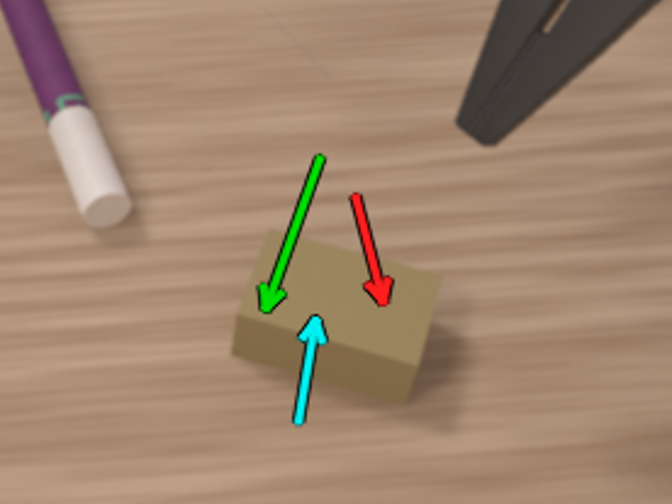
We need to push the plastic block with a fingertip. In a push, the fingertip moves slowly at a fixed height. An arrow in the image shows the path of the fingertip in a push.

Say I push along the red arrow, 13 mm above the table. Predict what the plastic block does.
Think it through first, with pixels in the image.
The push goes from (355, 197) to (383, 301).
In the image, it goes mostly down.
The center of mass is at (335, 316). Projected to the push's height, it's at (336, 312).
The push's line passes right of the center of mass.
Pushing down, right of the center of mass, turns it clockwise.
Answer: It slides, and turns clockwise by about 20° (seen from above).
